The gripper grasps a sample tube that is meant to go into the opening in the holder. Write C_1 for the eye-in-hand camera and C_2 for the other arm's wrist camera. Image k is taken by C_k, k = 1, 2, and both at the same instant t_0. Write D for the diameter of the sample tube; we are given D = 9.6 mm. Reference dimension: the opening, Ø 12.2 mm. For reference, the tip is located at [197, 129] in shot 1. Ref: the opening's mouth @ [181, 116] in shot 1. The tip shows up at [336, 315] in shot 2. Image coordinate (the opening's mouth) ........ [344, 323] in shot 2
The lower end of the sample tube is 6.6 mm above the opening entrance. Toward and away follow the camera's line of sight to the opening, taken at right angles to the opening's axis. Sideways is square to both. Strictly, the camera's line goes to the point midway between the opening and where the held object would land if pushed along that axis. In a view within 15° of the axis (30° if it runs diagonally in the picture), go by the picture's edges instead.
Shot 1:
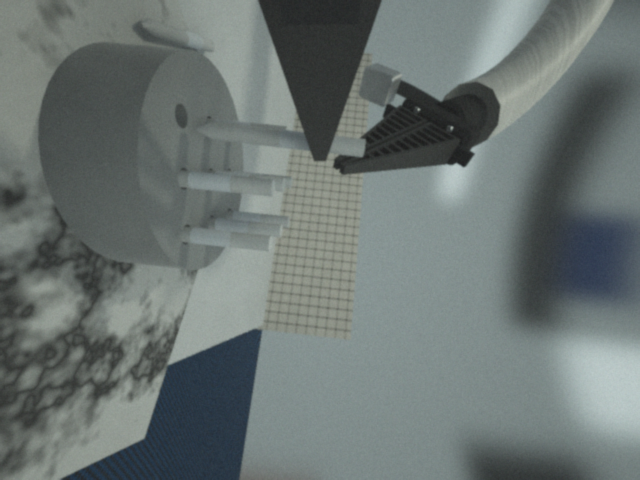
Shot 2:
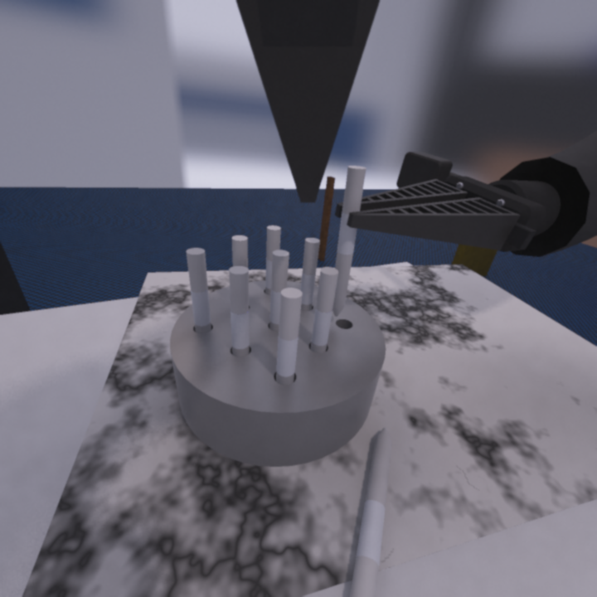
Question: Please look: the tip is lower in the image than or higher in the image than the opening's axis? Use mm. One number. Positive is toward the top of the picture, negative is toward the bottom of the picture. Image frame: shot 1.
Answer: -5.7
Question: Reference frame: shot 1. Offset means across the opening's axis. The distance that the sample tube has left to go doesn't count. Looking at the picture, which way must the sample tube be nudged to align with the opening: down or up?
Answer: Up
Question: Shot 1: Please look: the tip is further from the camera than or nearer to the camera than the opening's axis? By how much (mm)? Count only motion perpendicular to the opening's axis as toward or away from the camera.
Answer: 3.4 mm further
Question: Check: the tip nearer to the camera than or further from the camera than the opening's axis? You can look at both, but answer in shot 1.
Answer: Further
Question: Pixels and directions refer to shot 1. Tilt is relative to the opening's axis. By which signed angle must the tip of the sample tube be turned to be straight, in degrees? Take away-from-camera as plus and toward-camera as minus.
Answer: +2°
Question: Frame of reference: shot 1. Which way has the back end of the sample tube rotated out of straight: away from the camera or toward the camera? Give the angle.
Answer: Away from the camera, 2°
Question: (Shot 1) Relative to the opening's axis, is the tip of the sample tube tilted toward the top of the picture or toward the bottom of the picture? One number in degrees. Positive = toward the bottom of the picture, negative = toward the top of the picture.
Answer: -1
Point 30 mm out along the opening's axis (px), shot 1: [236, 121]
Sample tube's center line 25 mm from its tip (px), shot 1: [242, 134]
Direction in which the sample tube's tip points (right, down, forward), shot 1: [-0.99, -0.11, -0.01]
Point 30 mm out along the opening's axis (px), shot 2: [351, 285]
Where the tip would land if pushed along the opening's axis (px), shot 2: [334, 323]
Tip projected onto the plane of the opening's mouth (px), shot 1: [186, 127]
